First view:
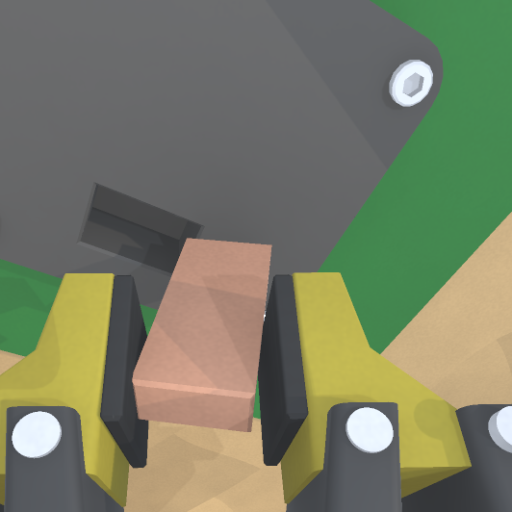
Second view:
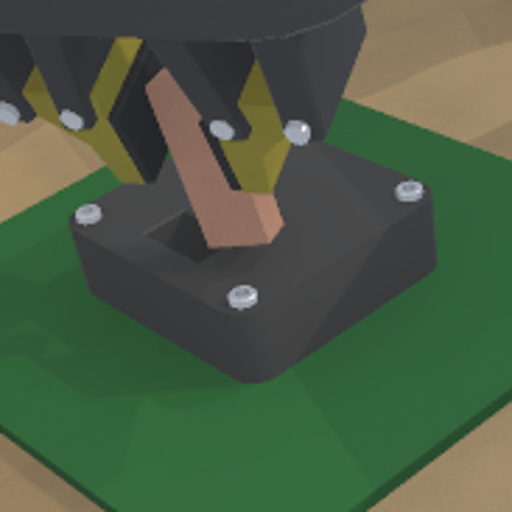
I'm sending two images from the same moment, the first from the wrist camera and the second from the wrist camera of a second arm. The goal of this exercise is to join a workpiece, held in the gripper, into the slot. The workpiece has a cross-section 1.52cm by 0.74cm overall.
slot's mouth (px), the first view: (140, 235)
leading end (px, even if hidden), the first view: (228, 258)
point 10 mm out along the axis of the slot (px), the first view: (135, 264)
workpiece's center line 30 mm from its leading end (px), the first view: (201, 372)
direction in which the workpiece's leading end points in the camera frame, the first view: [0.14, -0.66, 0.74]
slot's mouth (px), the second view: (190, 235)
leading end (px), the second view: (247, 238)
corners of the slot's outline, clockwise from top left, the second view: (144, 233), (183, 210), (238, 237), (198, 261)
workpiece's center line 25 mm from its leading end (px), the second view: (205, 127)
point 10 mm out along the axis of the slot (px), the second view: (181, 194)
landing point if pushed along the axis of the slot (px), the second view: (249, 251)
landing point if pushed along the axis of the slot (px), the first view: (227, 249)

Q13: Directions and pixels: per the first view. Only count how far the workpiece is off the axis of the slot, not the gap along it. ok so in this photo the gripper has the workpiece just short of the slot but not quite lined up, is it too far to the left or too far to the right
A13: too far to the right

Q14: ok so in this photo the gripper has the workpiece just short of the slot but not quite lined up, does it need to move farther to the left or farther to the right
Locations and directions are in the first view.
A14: farther to the left

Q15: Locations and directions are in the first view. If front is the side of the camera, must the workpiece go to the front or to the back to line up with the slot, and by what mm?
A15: To the front, 2 mm.

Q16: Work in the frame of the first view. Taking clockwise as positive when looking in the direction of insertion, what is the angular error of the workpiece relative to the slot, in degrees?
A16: -24°

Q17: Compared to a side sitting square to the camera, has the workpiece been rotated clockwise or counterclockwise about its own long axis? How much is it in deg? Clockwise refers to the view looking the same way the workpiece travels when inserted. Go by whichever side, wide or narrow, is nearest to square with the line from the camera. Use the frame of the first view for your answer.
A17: counterclockwise, 10°

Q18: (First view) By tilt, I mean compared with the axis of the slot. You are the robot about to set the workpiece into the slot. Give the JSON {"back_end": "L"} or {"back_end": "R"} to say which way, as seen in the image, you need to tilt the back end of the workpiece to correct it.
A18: {"back_end": "R"}

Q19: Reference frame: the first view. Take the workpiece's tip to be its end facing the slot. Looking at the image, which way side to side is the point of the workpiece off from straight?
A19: Right

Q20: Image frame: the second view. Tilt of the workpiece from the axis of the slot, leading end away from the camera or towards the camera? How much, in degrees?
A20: towards, 6°

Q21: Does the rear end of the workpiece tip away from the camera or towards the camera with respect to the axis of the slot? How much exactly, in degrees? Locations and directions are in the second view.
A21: away, 6°

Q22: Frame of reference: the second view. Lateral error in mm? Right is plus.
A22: 12 mm

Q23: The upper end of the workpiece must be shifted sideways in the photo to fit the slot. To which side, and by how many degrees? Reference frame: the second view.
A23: Right, 9°

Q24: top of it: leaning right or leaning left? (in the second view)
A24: left
